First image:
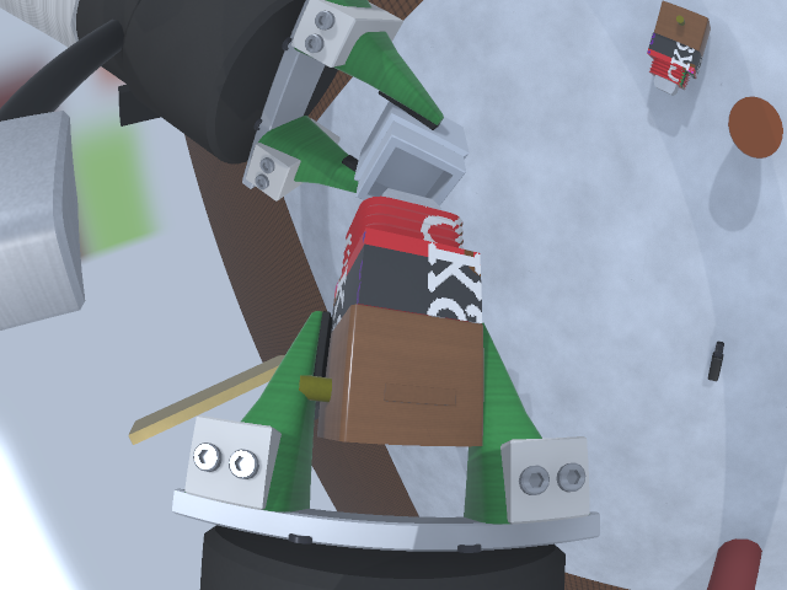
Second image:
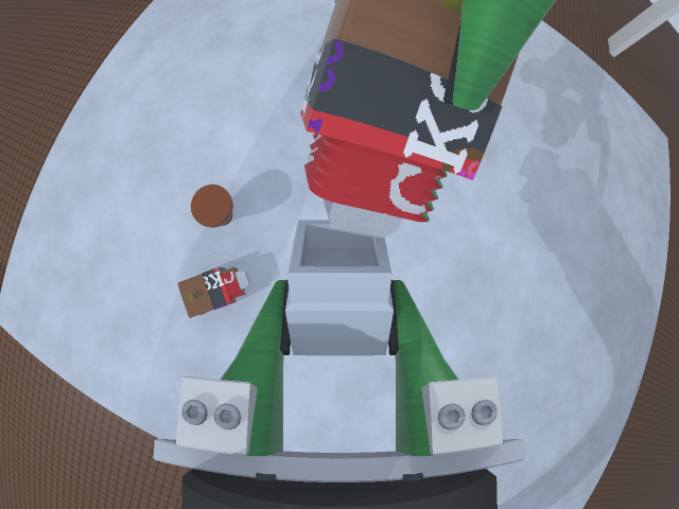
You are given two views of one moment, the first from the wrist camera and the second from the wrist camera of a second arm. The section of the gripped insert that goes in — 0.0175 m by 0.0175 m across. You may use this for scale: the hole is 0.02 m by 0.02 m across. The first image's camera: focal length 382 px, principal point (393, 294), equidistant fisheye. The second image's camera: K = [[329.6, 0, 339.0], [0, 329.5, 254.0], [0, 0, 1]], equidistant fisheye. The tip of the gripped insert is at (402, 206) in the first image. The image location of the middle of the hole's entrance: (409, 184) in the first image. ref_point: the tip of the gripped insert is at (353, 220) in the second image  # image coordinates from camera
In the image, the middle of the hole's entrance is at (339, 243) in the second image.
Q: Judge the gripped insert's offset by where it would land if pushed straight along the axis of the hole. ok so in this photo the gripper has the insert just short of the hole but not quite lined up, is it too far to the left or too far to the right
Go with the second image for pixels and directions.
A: too far to the right
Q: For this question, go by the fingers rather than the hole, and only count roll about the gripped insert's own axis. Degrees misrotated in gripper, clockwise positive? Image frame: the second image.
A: +18.0°
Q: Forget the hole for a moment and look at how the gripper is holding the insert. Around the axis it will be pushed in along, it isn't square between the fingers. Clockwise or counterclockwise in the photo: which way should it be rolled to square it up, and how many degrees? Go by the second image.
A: counterclockwise, 18.0 degrees
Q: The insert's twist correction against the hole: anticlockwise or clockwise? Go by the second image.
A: The twist correction is clockwise.
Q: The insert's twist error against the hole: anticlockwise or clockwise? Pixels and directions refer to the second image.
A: The twist error is anticlockwise.
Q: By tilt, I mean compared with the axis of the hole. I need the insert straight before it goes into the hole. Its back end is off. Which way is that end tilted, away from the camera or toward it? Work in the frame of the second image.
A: Away from the camera.
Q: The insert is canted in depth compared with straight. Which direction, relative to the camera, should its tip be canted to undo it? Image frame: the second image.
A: Away from the camera
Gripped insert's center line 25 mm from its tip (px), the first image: (398, 281)
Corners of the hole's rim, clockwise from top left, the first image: (395, 146), (453, 175), (420, 218), (367, 194)
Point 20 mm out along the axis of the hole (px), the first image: (407, 225)
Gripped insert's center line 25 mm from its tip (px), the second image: (383, 129)
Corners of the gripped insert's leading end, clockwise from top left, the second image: (324, 204), (371, 214), (384, 238), (331, 227)
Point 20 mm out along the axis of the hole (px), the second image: (339, 176)
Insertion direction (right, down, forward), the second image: [0.00, 0.80, 0.60]
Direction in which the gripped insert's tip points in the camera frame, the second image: [-0.28, 0.84, 0.46]
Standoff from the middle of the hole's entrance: 7.4 mm
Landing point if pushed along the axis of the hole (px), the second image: (352, 243)
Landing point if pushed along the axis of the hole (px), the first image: (403, 192)
